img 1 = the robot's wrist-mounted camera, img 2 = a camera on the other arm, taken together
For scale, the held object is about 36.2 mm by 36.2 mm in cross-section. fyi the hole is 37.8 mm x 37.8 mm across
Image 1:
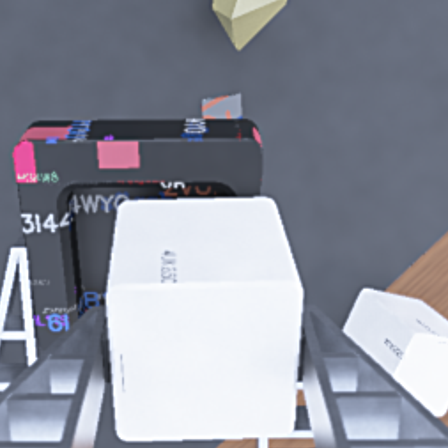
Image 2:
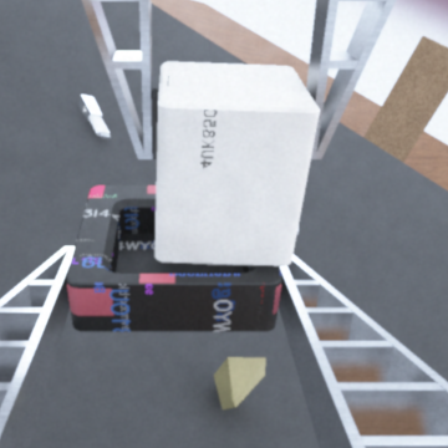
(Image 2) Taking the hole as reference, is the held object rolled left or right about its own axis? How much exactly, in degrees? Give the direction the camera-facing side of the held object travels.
0 degrees
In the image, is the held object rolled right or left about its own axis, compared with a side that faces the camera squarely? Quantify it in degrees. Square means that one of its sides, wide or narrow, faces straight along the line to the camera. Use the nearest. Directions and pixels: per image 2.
right, 7 degrees
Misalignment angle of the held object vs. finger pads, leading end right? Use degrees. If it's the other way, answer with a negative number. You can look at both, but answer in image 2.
-2
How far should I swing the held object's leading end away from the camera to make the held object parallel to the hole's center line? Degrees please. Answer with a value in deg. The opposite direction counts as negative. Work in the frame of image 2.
0
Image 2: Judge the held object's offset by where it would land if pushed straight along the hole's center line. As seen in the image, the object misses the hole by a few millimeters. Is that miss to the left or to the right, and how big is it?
To the right, 11.4 mm
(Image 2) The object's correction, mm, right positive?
-11.4 mm
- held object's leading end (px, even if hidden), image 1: (197, 269)
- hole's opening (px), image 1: (150, 265)
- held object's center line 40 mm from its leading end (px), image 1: (204, 360)
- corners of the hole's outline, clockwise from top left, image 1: (63, 191), (230, 189), (228, 332), (78, 333)
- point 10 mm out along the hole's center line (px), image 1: (147, 284)
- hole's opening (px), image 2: (179, 231)
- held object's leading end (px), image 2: (219, 230)
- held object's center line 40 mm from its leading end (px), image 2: (232, 92)
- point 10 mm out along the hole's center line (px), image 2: (179, 201)
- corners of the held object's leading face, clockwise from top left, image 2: (160, 200), (270, 204), (289, 266), (157, 262)
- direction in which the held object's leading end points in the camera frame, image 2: [-0.04, 0.83, 0.56]
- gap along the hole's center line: 0.8 mm
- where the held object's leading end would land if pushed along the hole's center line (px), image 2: (219, 233)
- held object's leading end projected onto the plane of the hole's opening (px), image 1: (197, 267)
